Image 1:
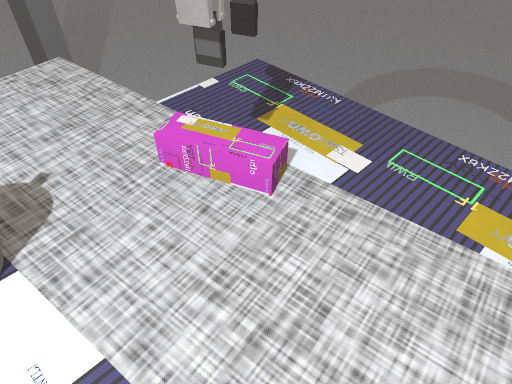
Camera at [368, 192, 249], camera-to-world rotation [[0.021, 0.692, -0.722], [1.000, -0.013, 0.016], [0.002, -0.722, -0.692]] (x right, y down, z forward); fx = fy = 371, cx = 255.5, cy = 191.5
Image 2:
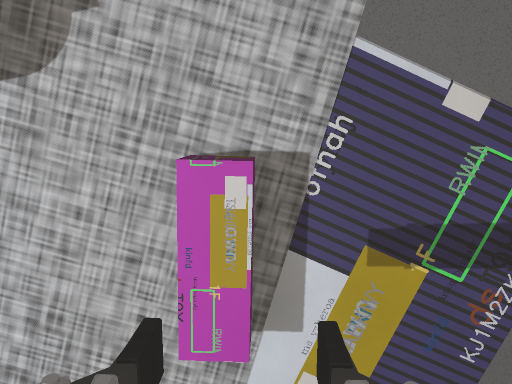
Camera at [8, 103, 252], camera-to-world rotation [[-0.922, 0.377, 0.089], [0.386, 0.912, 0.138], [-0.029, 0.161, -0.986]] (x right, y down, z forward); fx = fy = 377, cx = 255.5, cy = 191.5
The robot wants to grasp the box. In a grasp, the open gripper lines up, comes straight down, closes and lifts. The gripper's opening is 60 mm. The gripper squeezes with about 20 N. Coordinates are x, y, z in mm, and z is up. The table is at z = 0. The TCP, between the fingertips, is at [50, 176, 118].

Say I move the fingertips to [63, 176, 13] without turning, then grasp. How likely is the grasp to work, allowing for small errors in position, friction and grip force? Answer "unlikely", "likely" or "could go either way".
could go either way
